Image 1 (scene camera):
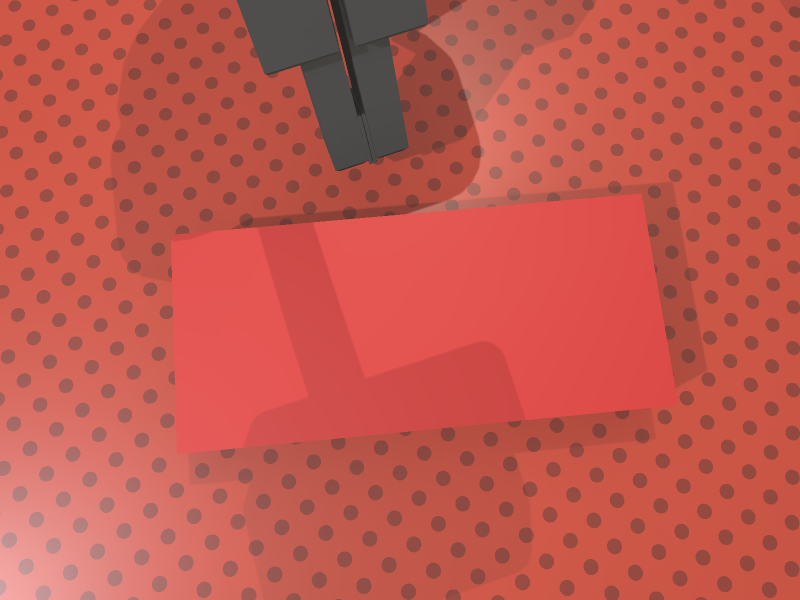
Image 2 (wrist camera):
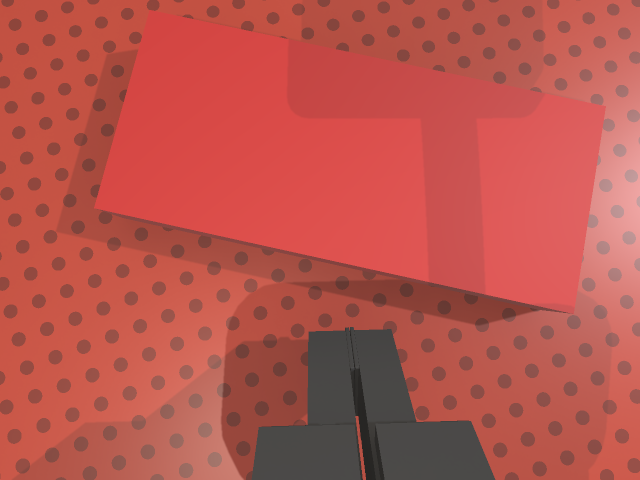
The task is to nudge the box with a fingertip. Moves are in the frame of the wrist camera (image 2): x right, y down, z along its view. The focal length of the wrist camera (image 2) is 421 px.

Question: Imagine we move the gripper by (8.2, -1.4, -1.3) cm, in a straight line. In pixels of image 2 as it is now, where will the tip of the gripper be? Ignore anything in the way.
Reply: (617, 316)

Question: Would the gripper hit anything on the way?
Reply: No

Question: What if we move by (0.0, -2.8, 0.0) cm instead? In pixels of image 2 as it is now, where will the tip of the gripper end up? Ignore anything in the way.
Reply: (349, 268)

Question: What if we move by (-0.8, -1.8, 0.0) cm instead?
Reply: (325, 297)
